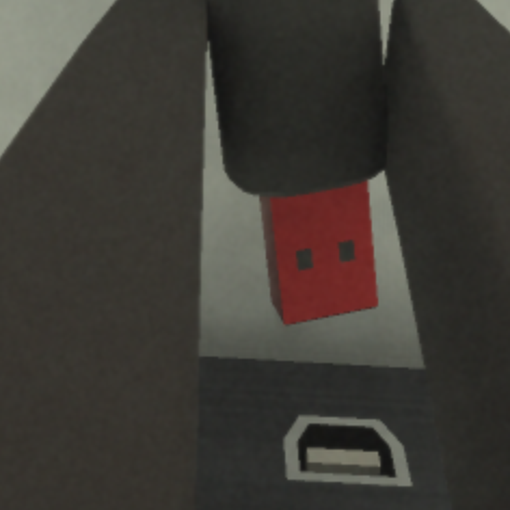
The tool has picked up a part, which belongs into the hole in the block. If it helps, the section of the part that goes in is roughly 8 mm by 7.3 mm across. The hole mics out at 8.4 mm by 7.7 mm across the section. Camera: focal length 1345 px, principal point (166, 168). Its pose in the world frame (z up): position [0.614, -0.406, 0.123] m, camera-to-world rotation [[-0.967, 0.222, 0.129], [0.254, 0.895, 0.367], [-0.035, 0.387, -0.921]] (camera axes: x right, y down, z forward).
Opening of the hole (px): (344, 449)
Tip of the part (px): (319, 299)
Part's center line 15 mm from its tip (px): (302, 133)
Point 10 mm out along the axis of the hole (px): (355, 352)
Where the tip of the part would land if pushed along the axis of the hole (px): (304, 448)
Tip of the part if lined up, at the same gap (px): (361, 300)

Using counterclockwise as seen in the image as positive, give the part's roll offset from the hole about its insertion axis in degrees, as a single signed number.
12

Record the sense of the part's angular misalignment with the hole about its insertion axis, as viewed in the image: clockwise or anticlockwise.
anticlockwise

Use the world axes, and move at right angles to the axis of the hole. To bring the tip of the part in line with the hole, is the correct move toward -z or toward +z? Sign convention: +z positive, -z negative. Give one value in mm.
-0.2

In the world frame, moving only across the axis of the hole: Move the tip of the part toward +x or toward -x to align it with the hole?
-x

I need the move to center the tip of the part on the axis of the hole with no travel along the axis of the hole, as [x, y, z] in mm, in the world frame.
[-3.4, 1.1, -0.2]

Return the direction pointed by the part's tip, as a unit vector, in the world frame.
[0.13, 0.99, 0.02]

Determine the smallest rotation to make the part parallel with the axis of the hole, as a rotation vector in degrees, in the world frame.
[-1, 0, -10]

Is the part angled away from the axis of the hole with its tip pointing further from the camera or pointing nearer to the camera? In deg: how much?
0°

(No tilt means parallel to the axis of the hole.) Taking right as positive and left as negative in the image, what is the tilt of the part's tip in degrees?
10°
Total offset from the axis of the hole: 3.6 mm
